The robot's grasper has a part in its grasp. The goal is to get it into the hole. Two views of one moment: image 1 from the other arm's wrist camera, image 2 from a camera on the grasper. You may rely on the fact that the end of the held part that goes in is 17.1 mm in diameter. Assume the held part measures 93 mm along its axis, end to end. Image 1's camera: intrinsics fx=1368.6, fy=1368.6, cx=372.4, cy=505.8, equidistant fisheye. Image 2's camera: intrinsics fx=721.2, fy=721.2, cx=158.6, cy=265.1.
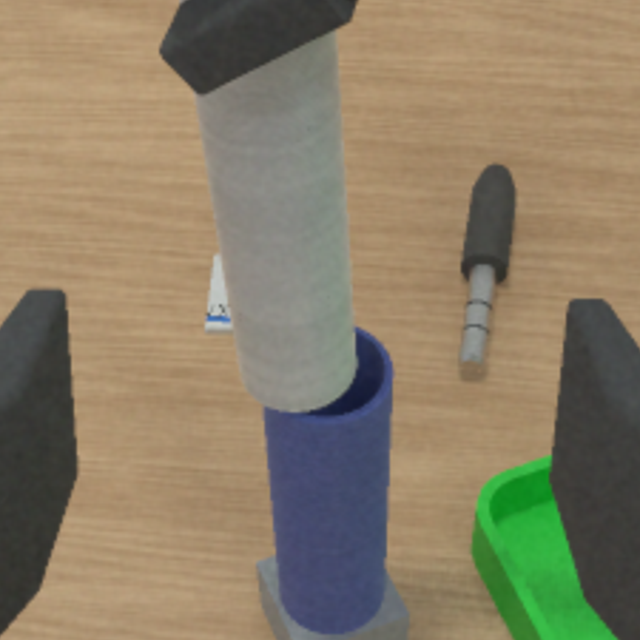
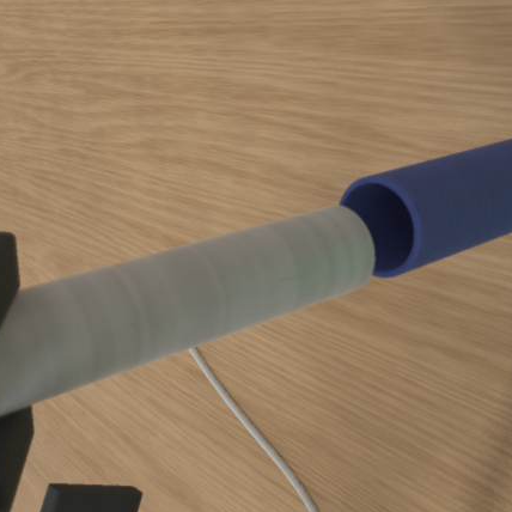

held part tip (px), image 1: (297, 365)
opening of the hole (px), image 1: (326, 370)
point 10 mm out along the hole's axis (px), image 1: (325, 326)
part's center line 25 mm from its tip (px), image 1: (284, 246)
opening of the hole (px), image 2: (375, 228)
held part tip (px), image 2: (340, 248)
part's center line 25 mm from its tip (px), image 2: (239, 279)
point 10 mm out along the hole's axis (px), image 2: (339, 239)
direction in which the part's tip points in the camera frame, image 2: [0.84, -0.24, 0.48]
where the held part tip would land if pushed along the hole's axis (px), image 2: (359, 242)
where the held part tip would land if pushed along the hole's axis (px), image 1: (299, 387)

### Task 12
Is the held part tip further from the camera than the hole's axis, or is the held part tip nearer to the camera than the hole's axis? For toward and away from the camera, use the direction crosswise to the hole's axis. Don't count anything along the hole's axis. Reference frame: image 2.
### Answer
further

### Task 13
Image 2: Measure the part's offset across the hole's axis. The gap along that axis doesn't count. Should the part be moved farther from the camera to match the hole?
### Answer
No

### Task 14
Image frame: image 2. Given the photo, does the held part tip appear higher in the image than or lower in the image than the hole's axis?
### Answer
lower

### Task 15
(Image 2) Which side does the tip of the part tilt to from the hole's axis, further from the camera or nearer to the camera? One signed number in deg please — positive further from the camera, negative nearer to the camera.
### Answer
-2

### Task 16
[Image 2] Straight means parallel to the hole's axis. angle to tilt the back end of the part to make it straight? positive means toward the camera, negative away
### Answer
+2°

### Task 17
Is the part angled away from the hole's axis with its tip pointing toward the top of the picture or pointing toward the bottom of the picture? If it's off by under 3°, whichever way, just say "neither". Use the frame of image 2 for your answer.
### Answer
neither
